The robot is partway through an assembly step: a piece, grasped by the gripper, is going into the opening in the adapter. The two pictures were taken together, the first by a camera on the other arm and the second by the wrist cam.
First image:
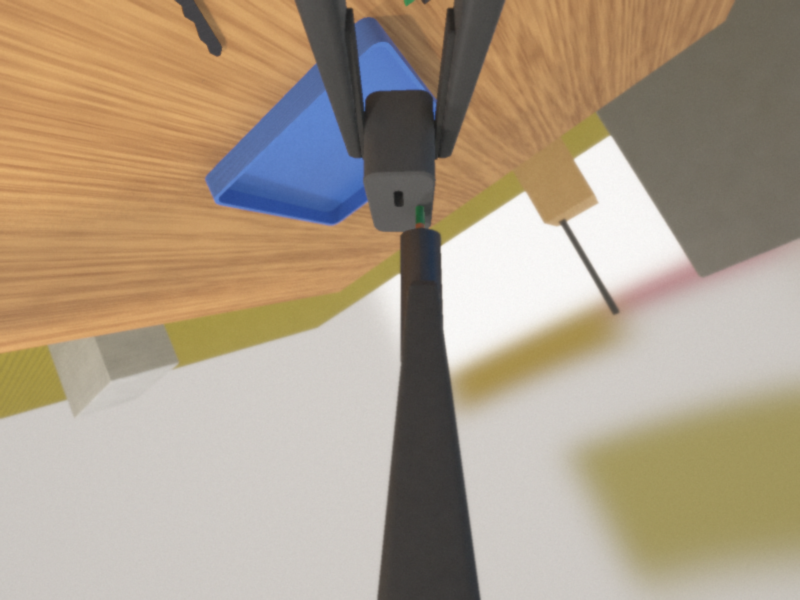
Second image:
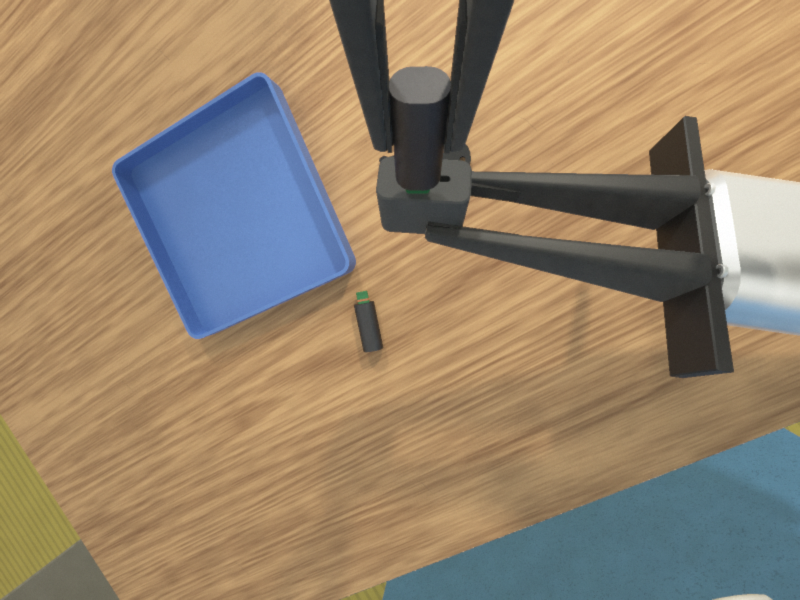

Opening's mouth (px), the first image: (398, 199)
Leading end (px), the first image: (420, 212)
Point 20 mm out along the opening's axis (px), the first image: (398, 270)
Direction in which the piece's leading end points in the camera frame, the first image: [0.00, -0.97, 0.24]
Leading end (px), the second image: (417, 190)
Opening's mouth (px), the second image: (438, 178)
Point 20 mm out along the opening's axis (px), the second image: (442, 136)
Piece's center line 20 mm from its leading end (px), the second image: (418, 150)
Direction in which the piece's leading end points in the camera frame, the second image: [0.04, 0.30, 0.95]
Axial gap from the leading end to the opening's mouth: 0.001 m
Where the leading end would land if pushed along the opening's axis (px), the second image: (417, 191)
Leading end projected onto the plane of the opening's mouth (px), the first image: (420, 210)
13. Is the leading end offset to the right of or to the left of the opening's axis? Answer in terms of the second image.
Left
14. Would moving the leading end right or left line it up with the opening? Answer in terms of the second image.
Right
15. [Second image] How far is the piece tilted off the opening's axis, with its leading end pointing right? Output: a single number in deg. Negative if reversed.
0
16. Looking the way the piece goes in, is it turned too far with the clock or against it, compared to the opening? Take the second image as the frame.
Against it
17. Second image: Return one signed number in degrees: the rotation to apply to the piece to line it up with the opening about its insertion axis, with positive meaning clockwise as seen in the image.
4
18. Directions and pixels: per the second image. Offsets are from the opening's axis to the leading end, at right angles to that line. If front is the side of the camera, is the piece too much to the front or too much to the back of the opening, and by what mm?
Too much to the front, 6 mm.
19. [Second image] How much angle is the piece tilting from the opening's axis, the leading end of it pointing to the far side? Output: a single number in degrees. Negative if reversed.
0
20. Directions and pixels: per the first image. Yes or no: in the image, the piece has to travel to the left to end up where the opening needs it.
Yes
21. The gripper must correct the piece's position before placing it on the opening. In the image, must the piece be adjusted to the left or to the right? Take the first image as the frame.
To the left
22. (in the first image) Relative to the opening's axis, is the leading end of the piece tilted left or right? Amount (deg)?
0°
